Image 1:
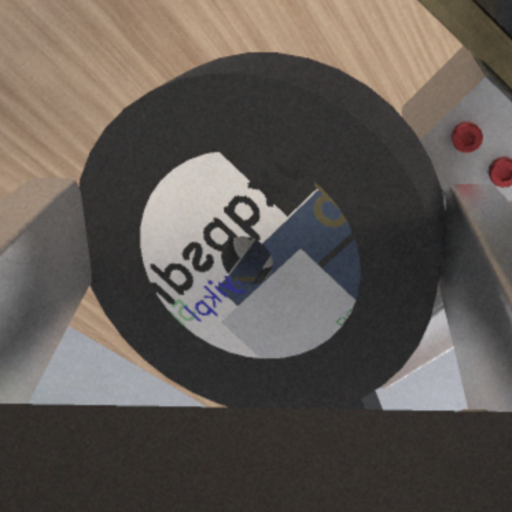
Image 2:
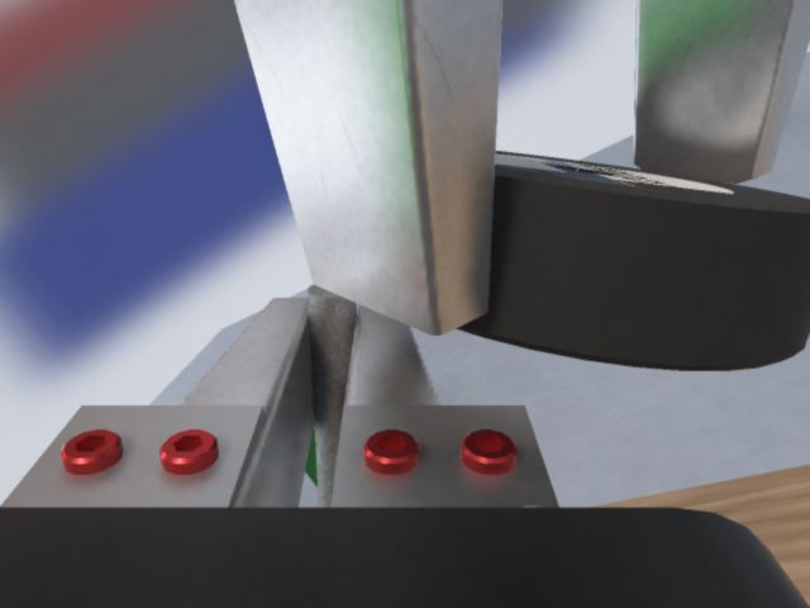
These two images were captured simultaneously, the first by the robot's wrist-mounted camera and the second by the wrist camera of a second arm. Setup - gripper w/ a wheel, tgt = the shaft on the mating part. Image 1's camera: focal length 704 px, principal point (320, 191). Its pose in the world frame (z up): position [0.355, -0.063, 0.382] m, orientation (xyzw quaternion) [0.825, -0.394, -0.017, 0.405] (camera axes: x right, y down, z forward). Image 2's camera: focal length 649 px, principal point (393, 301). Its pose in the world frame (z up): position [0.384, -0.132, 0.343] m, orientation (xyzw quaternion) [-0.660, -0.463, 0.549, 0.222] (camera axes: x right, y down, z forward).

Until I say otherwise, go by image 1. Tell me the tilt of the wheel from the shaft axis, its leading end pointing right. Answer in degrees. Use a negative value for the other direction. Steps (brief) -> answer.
Leading end at (277, 218)
10 mm back along its center line: (256, 247)
If it were straight, that would be at (266, 249)
The difference has a component of 10.3 px left
At about 7.08 px/mm, that's 10.3 / 7.08 = 1.5 mm
Its tail end leans asin(1.5 / 10) = 9° that way, so its leading end points right
=> 9
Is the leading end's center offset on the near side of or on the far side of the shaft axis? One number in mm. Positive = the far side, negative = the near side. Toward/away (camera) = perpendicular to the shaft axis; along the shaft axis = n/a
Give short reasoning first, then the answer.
Image 1: leading end at (277, 218), shaft at (368, 352)
Image 2: leading end at (560, 288), shaft at (331, 288)
Let g be the gap along the axis, d the offset away from image 1's camera, and s the offset to the right in image 1
s ≈ -18.2 mm
In image 1 it looks -19.0 mm out along the axis: 0.59 g + 0.8 d + 0.1 s = -19.0
In image 2 it looks -0.9 mm out along the axis: 0.94 g + 0.31 d - 0.16 s = -0.9
Solving: g = 4.0 mm, d = -24.4 mm
=> -24.4
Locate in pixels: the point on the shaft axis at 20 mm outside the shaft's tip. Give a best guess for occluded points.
(363, 435)
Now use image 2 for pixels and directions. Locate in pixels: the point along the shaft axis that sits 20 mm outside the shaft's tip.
(326, 140)
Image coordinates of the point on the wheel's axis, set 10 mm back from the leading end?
(576, 206)
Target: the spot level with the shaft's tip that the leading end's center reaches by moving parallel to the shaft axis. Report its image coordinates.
(557, 317)
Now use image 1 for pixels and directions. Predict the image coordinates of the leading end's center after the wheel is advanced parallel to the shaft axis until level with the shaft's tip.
(280, 208)
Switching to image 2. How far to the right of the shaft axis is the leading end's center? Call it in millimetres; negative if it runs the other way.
29.3
